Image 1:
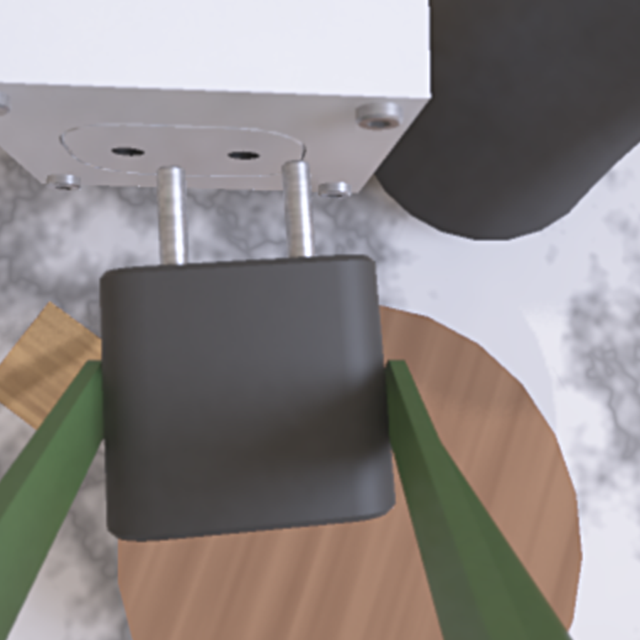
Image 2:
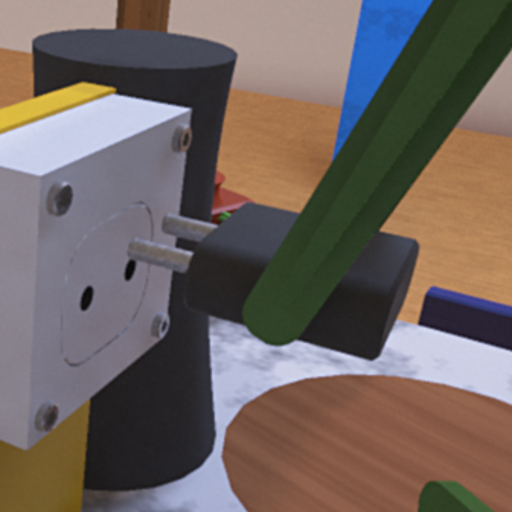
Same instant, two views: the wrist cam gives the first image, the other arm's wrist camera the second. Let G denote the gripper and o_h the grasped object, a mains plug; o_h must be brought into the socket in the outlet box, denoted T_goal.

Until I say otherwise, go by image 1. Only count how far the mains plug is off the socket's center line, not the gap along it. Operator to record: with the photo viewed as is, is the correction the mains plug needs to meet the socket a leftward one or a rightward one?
Leftward
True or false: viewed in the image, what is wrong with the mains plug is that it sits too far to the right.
True
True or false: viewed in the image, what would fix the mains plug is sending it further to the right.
False
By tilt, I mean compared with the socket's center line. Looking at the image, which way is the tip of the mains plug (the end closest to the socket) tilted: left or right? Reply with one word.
left
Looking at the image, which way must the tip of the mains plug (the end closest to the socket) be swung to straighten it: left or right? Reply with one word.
right
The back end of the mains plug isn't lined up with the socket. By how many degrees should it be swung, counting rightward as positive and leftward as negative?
-5°
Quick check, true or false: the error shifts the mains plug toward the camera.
True
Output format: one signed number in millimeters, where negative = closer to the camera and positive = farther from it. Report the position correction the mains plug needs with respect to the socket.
10
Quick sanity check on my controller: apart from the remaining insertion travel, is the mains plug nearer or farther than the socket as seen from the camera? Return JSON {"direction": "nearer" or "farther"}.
{"direction": "nearer"}
